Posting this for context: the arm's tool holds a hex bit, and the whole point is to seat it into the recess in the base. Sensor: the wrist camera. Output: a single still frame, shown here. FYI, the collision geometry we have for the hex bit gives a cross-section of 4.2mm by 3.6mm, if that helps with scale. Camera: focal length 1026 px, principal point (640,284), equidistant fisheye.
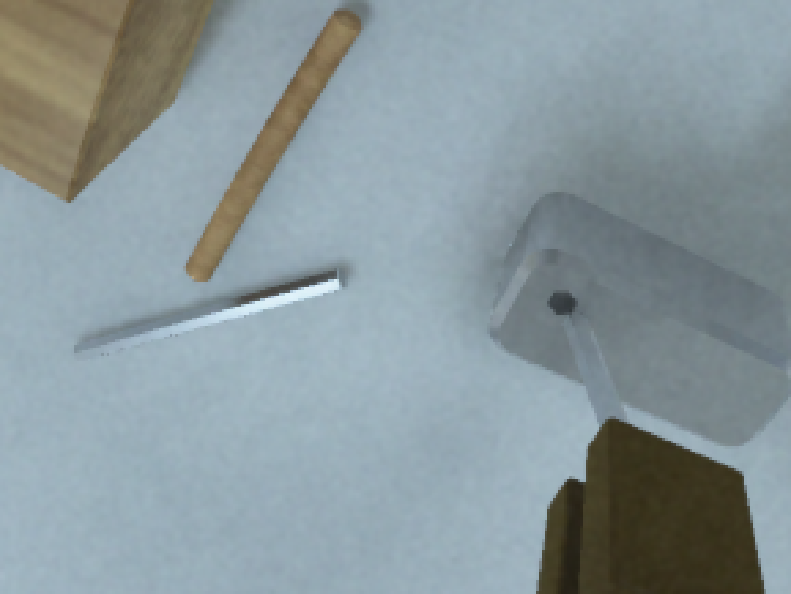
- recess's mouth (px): (562,303)
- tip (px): (575,320)
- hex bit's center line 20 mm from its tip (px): (605,400)
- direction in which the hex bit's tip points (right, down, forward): [-0.26, -0.54, 0.80]
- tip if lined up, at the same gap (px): (562,305)
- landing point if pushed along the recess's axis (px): (575,318)
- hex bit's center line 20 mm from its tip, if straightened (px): (567,396)

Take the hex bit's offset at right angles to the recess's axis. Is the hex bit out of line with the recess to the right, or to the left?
right

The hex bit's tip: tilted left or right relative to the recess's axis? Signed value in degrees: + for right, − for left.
-16

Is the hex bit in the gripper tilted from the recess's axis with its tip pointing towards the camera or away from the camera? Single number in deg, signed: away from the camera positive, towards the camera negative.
-1

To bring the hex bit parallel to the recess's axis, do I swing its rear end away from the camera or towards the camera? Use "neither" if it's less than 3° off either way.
neither

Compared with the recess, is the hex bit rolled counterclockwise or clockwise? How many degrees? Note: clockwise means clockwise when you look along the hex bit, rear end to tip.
Unclear from this view: somewhere between 4° clockwise and 25° counterclockwise. I'd look again from closer, or from another side.

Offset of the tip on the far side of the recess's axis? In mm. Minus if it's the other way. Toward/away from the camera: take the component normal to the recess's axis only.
2.6

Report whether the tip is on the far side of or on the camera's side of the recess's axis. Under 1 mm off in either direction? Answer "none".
far side
